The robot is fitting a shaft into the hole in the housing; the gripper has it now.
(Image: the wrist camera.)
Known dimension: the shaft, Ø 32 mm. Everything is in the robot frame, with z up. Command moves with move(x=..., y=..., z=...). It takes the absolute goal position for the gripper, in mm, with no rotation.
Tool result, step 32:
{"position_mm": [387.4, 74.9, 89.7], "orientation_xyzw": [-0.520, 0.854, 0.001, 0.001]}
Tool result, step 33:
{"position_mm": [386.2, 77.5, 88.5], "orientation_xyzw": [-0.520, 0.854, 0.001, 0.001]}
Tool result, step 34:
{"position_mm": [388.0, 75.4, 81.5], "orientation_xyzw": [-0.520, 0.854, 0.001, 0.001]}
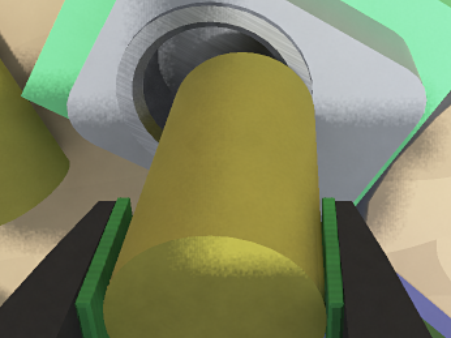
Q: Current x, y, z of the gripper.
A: [388.0, 75.4, 81.5]
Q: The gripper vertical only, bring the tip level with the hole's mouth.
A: move(x=388.0, y=75.4, z=80.2)
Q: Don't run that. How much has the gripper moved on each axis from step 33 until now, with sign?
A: [1.8, -2.1, -7.0]
